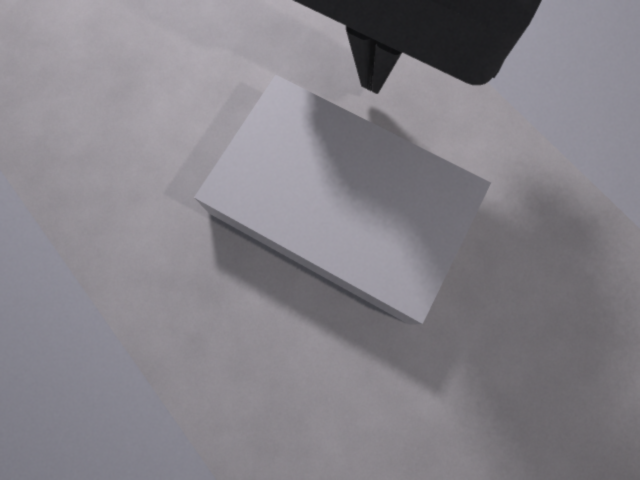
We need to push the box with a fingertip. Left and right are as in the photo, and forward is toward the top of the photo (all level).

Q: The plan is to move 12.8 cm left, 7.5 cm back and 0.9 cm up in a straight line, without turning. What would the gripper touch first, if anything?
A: The box
